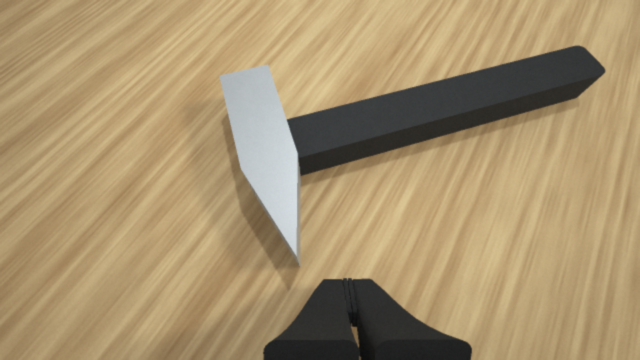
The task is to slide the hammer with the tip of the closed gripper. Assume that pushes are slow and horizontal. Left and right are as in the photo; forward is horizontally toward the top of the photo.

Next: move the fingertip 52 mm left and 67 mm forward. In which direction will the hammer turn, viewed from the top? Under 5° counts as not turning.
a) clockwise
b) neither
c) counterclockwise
a
